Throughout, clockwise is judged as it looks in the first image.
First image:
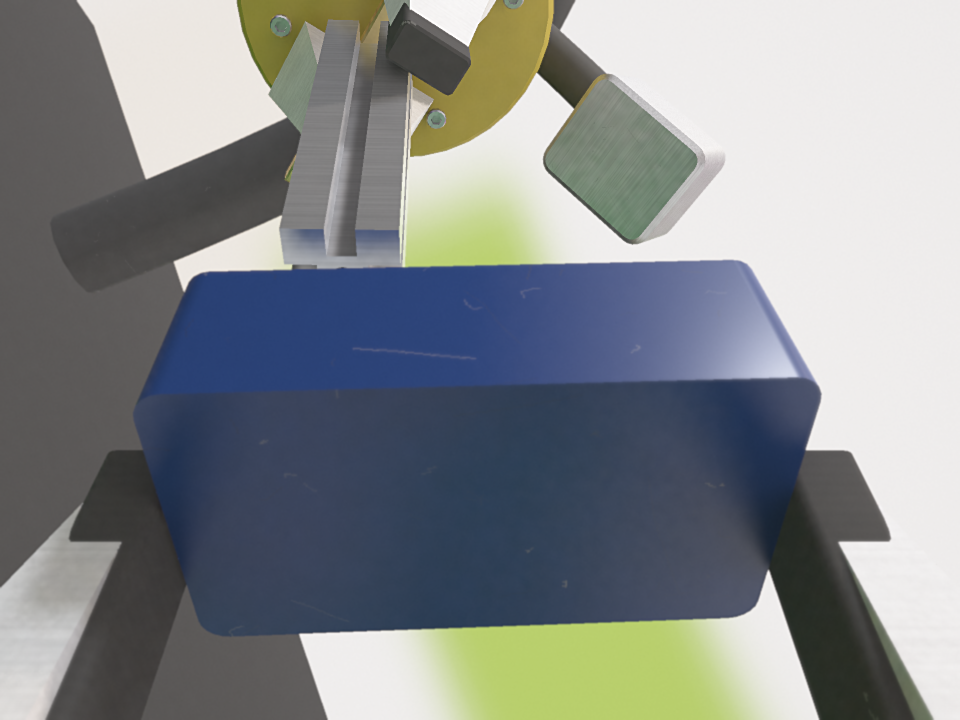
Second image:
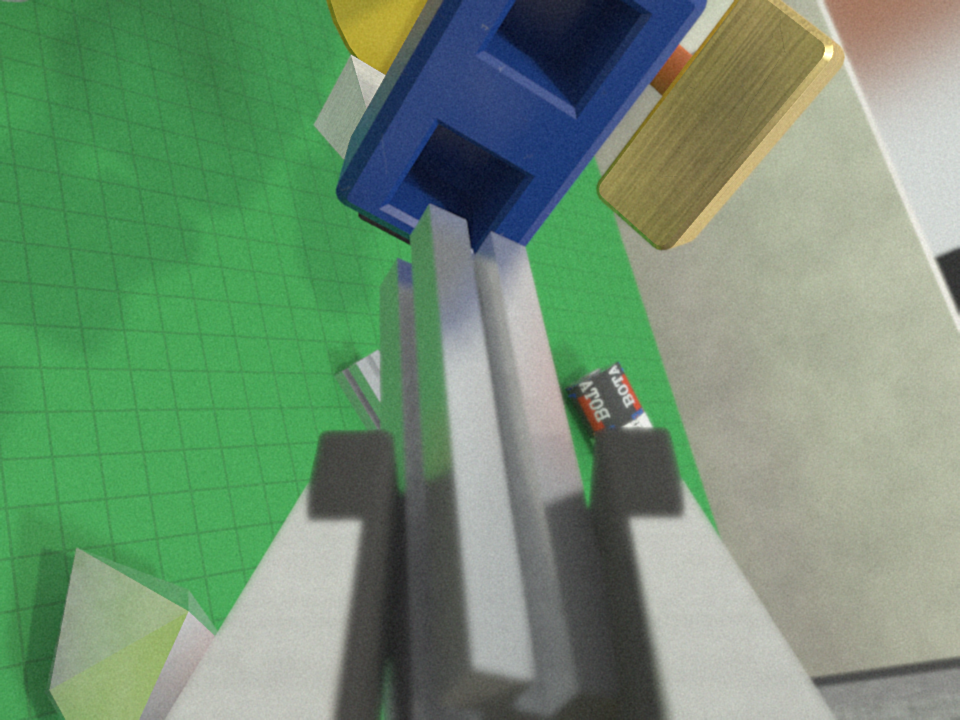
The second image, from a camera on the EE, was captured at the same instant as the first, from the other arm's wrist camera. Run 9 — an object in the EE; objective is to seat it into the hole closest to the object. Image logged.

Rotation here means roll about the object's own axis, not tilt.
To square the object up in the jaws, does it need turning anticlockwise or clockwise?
clockwise

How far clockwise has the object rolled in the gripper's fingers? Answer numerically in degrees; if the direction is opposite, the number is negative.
-31.3
